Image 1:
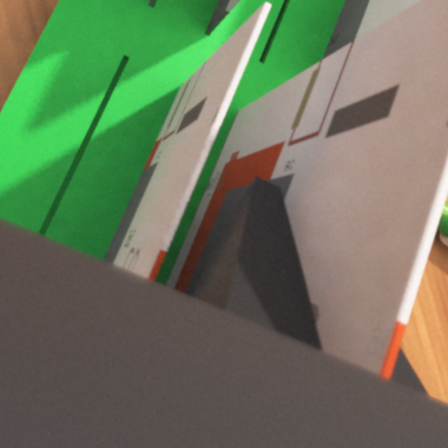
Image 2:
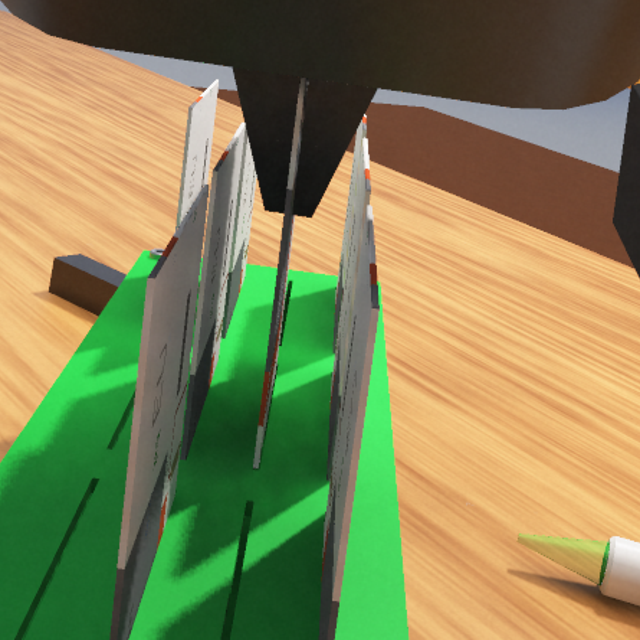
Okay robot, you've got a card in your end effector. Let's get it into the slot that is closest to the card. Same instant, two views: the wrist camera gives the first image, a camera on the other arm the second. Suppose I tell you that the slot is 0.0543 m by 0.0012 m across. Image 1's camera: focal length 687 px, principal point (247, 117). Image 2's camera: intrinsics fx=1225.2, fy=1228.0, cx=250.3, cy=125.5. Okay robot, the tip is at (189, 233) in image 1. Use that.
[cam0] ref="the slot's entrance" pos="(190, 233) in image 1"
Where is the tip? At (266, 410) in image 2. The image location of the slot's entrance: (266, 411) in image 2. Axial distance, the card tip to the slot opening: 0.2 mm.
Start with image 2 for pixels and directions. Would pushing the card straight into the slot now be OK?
Yes. It's lined up and straight, so push it straight in.
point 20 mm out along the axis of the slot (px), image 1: (216, 233)
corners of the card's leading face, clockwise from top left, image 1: (235, 116), (239, 118), (138, 363), (133, 361)
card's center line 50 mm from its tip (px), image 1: (276, 230)
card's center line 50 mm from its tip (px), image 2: (297, 159)
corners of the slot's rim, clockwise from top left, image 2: (272, 365), (278, 365), (260, 468), (253, 467)
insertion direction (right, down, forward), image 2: [-0.11, 0.98, 0.16]
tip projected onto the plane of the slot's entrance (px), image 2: (266, 411)
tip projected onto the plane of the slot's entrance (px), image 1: (189, 233)
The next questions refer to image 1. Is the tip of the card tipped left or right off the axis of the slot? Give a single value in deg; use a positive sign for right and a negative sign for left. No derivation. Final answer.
0
